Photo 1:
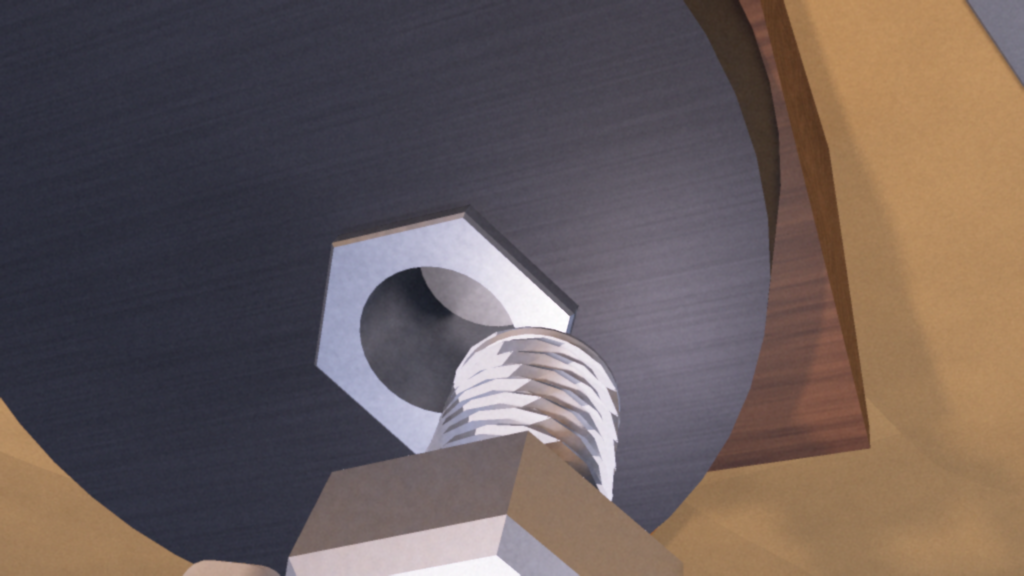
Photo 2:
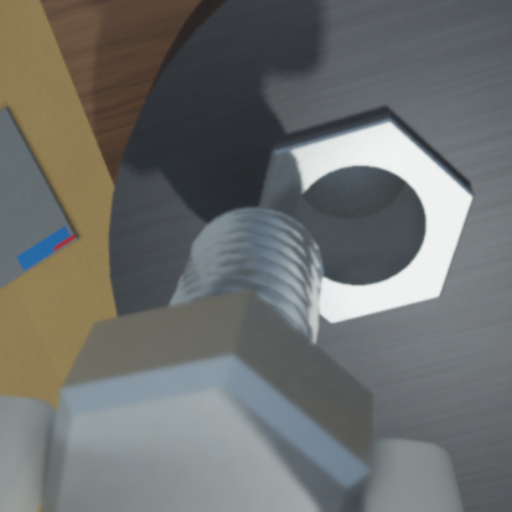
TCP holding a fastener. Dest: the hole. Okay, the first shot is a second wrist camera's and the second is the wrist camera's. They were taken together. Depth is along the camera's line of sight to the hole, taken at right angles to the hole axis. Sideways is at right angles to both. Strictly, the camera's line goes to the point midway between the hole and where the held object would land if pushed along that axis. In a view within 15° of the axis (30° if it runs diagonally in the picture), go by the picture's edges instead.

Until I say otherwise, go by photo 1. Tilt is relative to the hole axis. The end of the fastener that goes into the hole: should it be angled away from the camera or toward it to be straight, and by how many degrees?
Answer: Toward the camera, 3°

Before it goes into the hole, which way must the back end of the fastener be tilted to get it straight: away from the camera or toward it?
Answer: The back end must be tilted 3° away from the camera.

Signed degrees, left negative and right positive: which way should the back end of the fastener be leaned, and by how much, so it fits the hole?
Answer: -4°

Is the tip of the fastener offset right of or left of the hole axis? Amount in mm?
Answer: Right, 11.1 mm

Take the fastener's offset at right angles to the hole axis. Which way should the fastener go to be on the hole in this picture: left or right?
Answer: left

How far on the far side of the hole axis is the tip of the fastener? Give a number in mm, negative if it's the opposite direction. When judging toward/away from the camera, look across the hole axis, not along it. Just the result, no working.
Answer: -5.7

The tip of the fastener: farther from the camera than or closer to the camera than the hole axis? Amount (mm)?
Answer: Closer, 5.7 mm
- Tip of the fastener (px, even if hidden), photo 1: (537, 398)
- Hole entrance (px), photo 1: (438, 342)
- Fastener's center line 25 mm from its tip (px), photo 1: (495, 562)
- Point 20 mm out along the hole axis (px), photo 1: (373, 447)
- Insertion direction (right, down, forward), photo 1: [0.23, -0.42, 0.88]
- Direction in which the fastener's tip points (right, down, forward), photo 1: [0.14, -0.41, 0.90]
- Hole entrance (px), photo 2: (359, 227)
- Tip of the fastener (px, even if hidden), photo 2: (257, 264)
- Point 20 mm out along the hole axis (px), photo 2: (371, 308)
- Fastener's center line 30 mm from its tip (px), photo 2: (215, 427)
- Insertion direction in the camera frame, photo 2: [0.05, -0.39, 0.92]
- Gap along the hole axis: 9.7 mm
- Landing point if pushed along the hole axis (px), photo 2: (259, 228)
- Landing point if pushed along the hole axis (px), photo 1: (558, 350)

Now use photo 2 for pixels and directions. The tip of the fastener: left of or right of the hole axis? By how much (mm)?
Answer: Left, 12.5 mm

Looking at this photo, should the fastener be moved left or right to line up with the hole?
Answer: It should be moved right.
